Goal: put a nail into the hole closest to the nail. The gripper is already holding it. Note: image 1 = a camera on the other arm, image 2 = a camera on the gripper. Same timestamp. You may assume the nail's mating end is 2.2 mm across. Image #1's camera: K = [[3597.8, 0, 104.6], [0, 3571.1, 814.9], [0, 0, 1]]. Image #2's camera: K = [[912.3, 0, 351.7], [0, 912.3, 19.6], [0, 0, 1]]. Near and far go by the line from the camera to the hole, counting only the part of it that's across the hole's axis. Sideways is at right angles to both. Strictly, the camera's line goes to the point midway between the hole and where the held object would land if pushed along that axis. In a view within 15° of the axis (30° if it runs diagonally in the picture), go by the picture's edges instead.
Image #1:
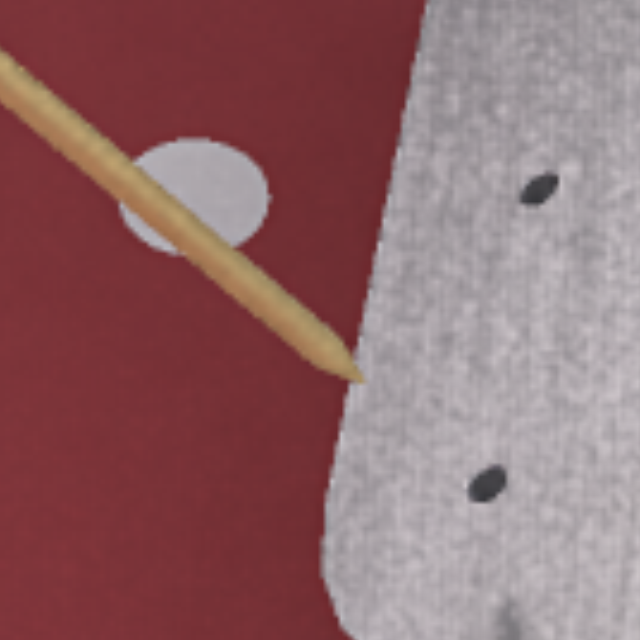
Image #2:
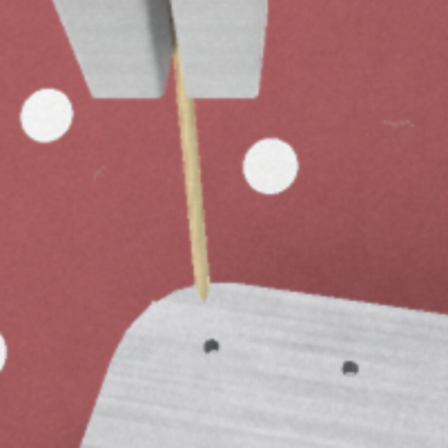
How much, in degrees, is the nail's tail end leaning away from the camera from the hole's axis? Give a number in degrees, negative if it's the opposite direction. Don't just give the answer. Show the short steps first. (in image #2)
Leading end at [204, 302]
30 mm back along its center line: [191, 167]
If it were straight, that would be at [178, 195]
The difference has a component of 25.2 px away from the camera
At about 5.88 px/mm, that's 25.2 / 5.88 = 4.3 mm
Its tail end leans asin(4.3 / 30) = 8° that way, so its leading end points towards the camera
Final answer: 8

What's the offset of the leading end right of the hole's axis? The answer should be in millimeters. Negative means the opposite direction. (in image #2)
0.5

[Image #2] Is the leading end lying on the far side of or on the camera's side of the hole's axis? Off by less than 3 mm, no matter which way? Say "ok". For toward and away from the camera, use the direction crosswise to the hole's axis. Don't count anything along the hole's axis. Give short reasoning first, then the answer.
Image #2: leading end at [204, 302], hole at [211, 346]
Image #1: leading end at [363, 382], hole at [487, 483]
Let g be the gap along the axis, d the offset away from image #2's camera, and s the offset to the right in image #2
s ≈ 0.5 mm
In image #2 it looks 6.7 mm out along the axis: 0.45 g + 0.9 d = 6.7
In image #1 it looks 9.3 mm out along the axis: 0.74 g + 0.13 d + 0.66 s = 9.3
Solving: g = 11.9 mm, d = 1.5 mm
Final answer: ok

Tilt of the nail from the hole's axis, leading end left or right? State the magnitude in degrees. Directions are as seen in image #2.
5° left
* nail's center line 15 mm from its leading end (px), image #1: [193, 238]
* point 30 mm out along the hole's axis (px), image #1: [223, 180]
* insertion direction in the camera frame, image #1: [0.56, 0.50, 0.66]
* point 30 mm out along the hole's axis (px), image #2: [188, 251]
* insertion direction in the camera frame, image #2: [0.00, 0.71, 0.71]
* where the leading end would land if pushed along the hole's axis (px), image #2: [212, 336]
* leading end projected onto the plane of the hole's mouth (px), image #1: [461, 493]
